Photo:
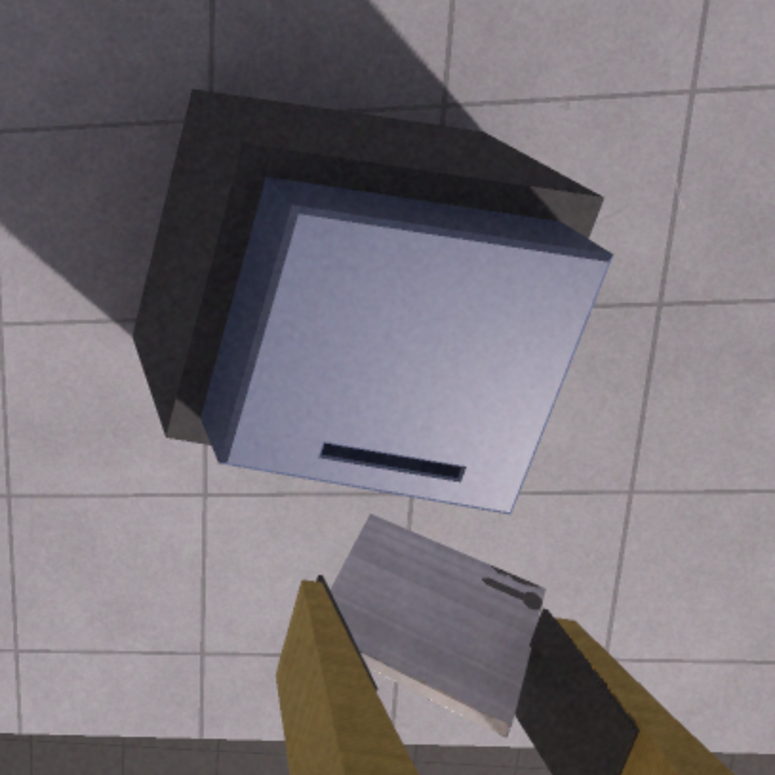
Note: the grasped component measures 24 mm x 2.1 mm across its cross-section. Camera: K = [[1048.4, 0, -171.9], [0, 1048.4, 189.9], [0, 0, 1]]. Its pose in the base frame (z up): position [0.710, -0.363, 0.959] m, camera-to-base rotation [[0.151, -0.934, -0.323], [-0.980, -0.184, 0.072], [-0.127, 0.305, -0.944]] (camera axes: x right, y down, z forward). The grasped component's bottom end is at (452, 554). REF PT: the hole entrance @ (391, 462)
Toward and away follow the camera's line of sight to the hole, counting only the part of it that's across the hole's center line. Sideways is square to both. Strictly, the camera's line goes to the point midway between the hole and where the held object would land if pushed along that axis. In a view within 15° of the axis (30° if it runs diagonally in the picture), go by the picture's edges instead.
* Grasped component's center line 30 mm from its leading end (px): (407, 671)
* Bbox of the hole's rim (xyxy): [321, 444, 463, 479]
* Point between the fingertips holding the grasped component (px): (415, 639)
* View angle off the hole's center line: 37°
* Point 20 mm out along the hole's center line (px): (438, 529)
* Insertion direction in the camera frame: [0.13, -0.31, 0.94]
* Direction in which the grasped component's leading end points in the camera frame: [0.63, -0.26, 0.73]
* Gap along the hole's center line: 31.6 mm
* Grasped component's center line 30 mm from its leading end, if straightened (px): (556, 705)

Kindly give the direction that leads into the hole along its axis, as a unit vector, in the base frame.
[0.00, 0.00, -1.00]

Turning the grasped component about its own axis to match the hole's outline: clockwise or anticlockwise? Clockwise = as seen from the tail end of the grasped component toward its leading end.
Clockwise

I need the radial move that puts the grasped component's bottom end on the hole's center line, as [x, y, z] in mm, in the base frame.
[-3.0, -3.6, 0.0]

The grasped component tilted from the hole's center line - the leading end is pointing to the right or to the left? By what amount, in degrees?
Right, 26°

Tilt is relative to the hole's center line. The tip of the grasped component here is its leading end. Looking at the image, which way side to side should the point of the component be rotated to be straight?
Left

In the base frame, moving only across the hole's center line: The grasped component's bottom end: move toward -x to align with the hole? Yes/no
Yes

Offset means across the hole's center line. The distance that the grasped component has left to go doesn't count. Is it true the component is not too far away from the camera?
Yes

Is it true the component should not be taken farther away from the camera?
No
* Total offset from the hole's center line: 4.7 mm
